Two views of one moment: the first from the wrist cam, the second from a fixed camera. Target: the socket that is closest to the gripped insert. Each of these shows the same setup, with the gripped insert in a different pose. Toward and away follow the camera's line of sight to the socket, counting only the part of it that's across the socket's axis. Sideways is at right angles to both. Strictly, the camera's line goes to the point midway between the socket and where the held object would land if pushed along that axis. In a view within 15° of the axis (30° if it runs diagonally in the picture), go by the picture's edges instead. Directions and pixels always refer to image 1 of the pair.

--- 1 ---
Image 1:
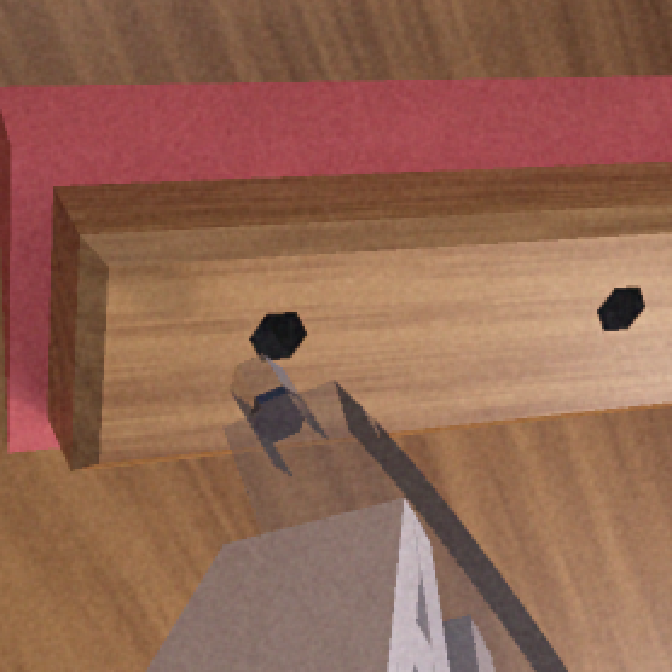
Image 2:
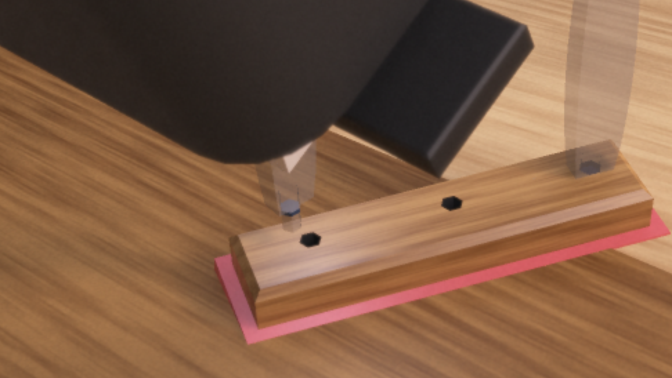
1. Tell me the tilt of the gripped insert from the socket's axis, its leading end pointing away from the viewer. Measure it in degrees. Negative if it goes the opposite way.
0.0
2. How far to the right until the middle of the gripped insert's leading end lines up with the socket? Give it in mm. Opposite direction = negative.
3.0
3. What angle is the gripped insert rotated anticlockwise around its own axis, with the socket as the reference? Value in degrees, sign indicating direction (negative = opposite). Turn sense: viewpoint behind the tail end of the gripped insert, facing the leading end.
21.5
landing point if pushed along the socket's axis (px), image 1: [232, 341]

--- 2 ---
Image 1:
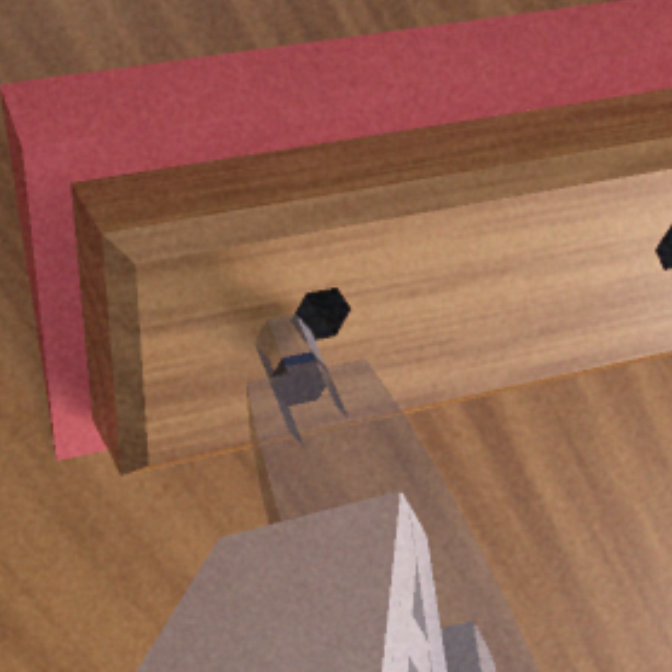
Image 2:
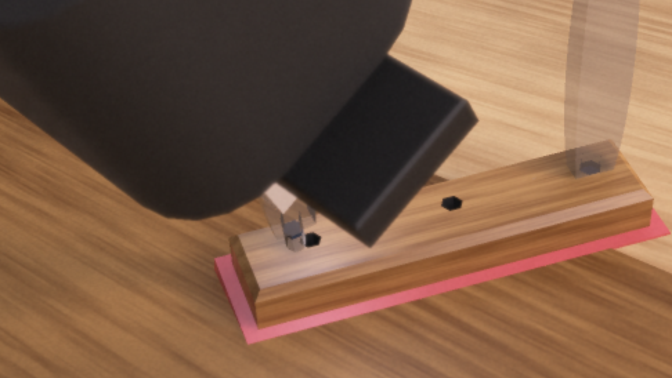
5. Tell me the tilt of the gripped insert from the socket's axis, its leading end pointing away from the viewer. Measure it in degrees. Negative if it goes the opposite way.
-3.0
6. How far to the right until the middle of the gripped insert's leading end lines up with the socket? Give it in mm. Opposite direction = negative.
3.0
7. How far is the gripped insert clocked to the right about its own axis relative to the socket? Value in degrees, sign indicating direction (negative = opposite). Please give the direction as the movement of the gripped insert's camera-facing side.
-4.6
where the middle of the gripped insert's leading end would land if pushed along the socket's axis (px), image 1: [280, 332]

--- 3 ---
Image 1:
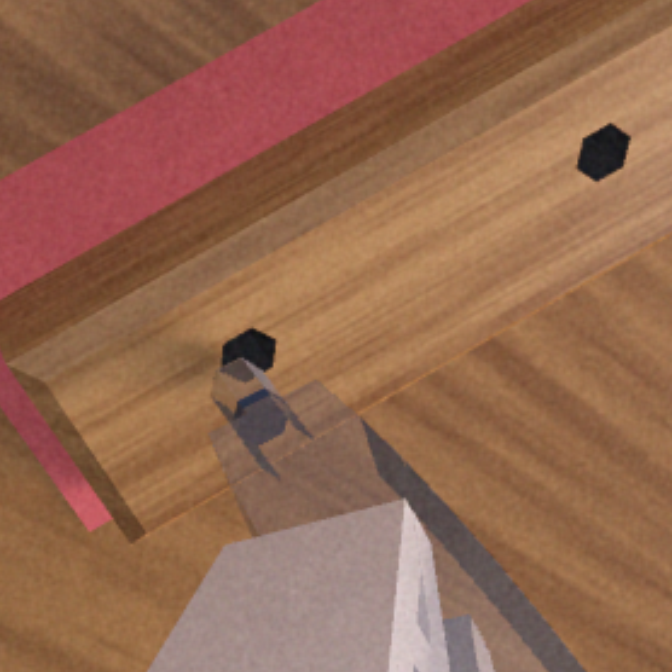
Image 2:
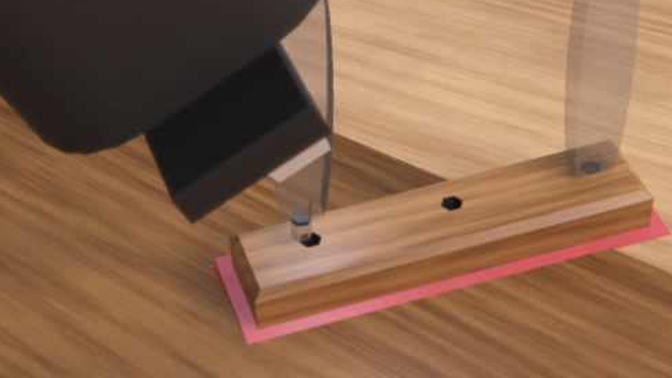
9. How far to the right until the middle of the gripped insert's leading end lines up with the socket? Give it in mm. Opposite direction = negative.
1.8
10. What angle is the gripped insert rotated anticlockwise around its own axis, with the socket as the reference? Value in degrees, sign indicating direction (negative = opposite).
-6.7
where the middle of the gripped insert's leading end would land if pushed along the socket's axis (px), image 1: [227, 368]

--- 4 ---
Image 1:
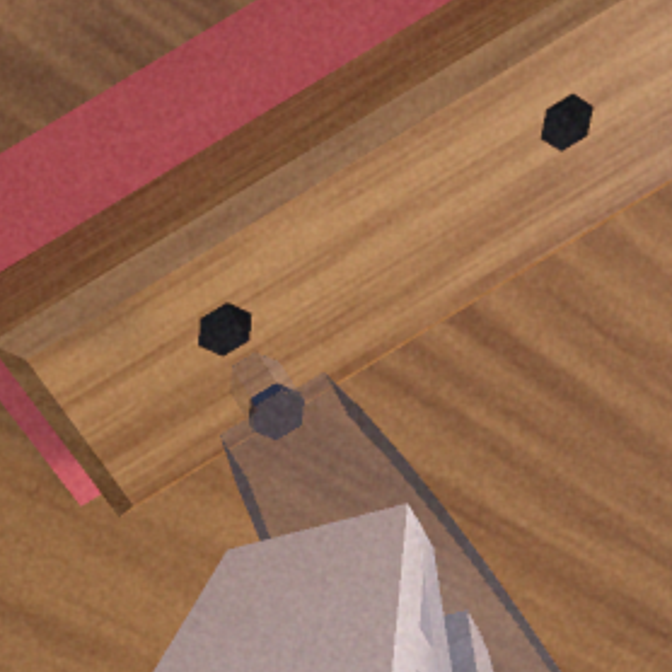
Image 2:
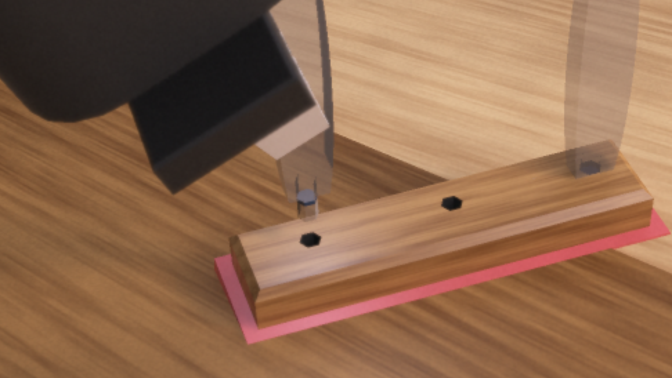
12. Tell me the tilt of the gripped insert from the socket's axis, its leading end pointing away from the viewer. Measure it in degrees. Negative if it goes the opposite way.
0.0
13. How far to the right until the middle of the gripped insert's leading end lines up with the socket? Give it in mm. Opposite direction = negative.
0.0
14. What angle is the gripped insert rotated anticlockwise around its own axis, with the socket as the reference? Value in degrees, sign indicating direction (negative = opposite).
0.0
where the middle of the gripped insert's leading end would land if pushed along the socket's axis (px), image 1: [225, 329]
